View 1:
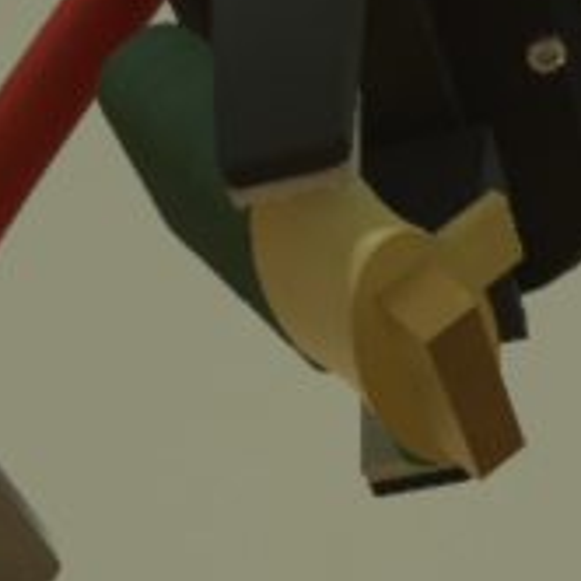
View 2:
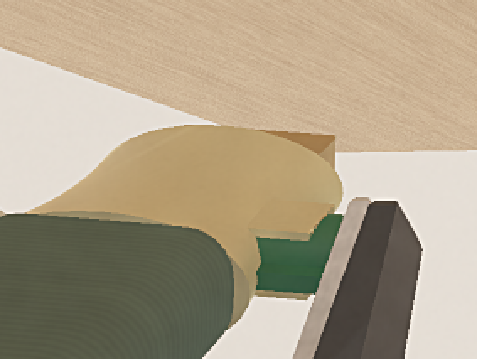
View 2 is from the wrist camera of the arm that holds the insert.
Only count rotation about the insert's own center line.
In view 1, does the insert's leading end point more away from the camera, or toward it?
Toward
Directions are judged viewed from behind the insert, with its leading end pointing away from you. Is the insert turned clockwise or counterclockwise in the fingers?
Clockwise
